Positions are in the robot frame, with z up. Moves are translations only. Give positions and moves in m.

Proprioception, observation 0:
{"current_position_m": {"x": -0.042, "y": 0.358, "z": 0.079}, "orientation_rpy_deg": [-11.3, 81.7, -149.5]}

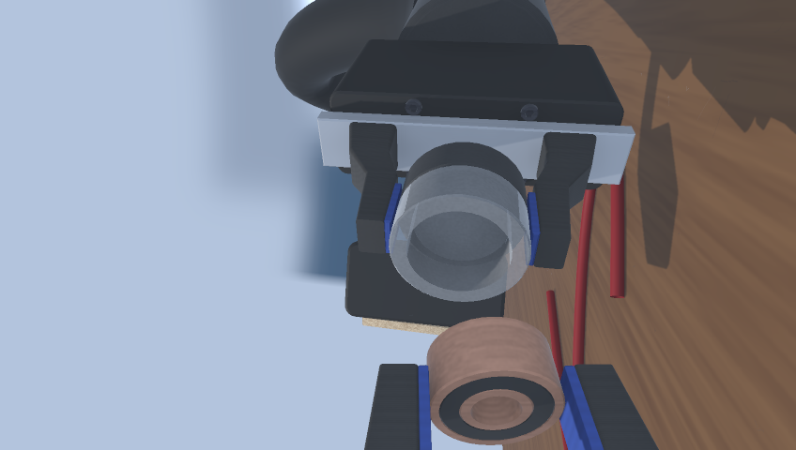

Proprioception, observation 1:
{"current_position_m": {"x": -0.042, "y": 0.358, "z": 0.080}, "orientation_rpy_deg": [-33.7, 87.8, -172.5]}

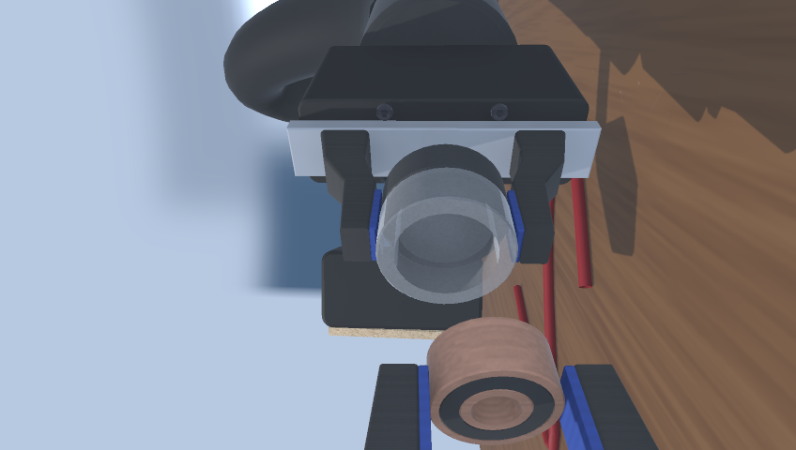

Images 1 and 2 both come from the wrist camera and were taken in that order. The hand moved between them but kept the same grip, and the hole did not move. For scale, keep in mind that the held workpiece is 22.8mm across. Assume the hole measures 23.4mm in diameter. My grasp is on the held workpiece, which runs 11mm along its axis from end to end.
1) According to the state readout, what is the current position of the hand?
{"x": -0.042, "y": 0.358, "z": 0.080}
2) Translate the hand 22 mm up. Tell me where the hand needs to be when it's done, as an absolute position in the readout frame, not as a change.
{"x": -0.042, "y": 0.358, "z": 0.102}
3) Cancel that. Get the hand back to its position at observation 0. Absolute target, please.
{"x": -0.042, "y": 0.358, "z": 0.079}
